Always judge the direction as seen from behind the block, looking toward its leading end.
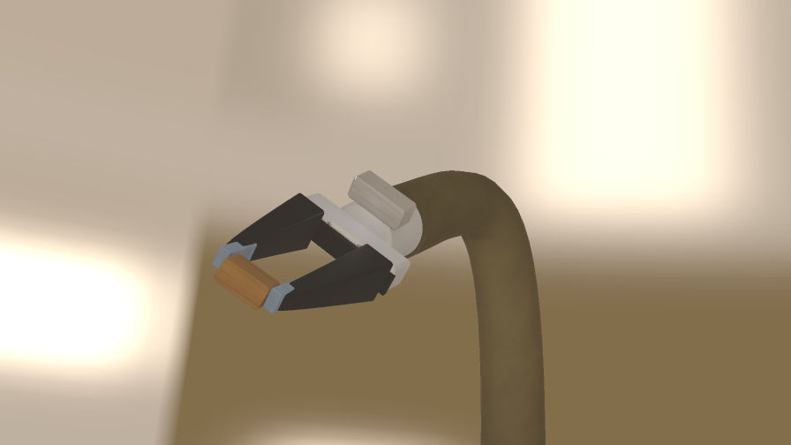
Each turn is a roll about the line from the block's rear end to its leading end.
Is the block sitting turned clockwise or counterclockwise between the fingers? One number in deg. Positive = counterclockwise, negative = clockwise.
0
